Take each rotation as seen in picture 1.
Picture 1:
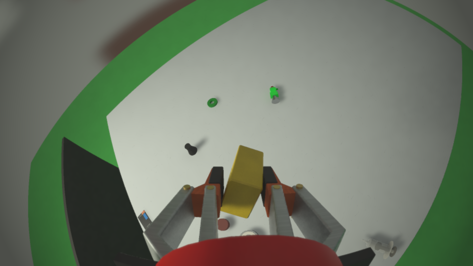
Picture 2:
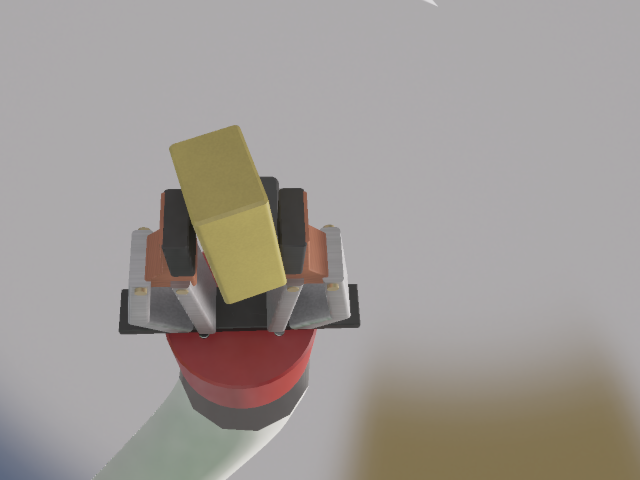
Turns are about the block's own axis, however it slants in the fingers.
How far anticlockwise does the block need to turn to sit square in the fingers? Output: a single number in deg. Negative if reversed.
+16.0
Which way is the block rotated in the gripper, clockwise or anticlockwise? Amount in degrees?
16.0° clockwise
